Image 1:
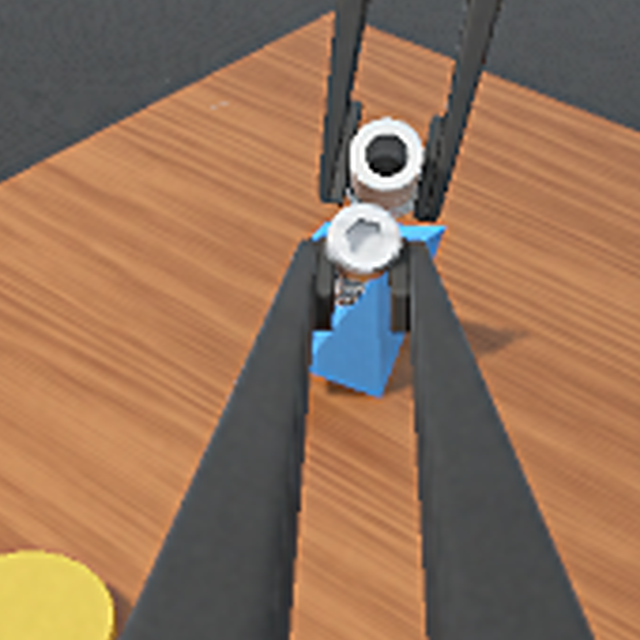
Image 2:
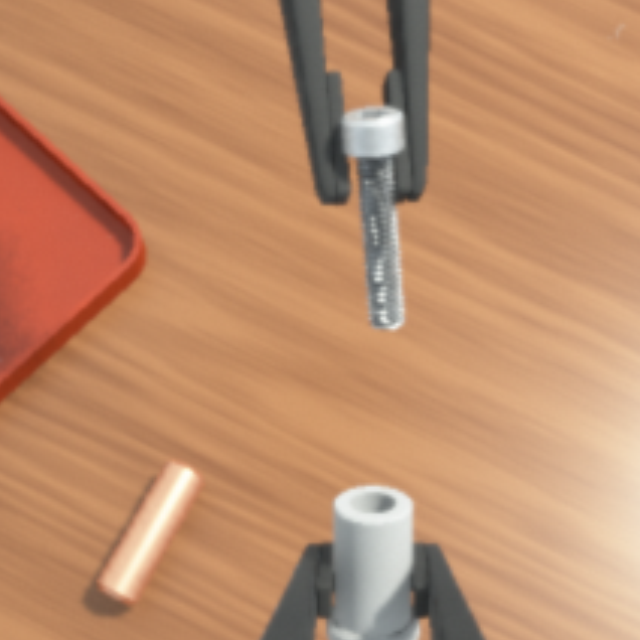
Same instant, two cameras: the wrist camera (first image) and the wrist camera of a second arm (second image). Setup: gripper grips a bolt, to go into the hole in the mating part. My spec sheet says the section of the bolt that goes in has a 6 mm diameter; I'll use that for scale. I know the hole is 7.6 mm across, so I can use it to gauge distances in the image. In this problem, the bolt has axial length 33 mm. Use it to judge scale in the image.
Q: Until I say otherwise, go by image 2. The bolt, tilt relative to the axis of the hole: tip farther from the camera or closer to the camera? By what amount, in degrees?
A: farther, 7 degrees

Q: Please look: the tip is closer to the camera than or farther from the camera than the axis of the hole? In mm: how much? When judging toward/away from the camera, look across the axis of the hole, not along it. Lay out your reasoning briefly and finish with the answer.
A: Tip at (386, 323), hole at (372, 502)
Gap along the axis ≈ 20.7 mm
Pushed straight in, it lands at (386, 437)
Its miss has a component of 64.9 px farther from the camera
Scale that way ≈ 2.52 px/mm
Offset = 64.9 / 2.52 = 25.8 mm
So: farther, 25.8 mm

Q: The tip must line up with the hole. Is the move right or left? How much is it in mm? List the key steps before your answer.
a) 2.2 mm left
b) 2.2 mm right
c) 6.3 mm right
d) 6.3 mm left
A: Tip at (386, 323), hole at (372, 502)
Gap along the axis ≈ 20.7 mm
Pushed straight in, it lands at (386, 437)
Its miss has a component of 13.0 px right
Scale that way ≈ 6.0 px/mm
Offset = 13.0 / 6.0 = 2.2 mm
So: a
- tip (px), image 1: (342, 289)
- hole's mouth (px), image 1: (387, 154)
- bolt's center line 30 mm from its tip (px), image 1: (362, 243)
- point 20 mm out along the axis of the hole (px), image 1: (389, 129)
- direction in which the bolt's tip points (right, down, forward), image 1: [-0.09, 0.22, 0.97]
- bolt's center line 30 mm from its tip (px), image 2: (372, 137)
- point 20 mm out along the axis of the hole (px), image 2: (372, 380)
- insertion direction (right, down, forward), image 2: [0.00, 0.87, 0.49]
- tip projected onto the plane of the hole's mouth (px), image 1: (344, 300)
